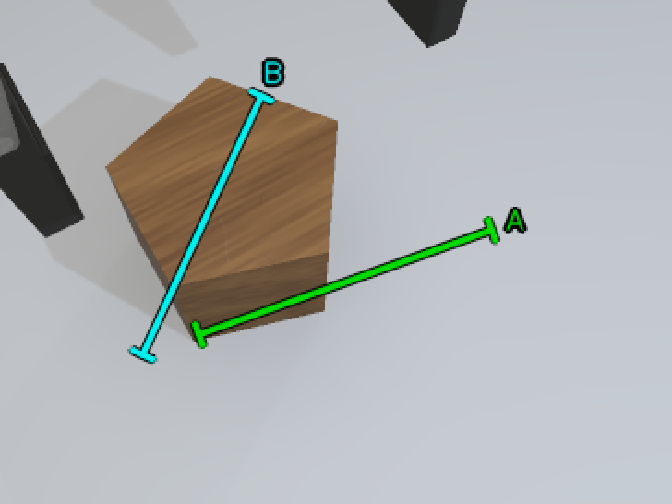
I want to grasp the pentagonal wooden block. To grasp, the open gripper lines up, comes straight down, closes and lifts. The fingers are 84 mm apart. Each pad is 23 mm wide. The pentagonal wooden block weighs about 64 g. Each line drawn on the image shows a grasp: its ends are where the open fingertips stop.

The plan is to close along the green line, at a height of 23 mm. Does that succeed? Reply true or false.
false
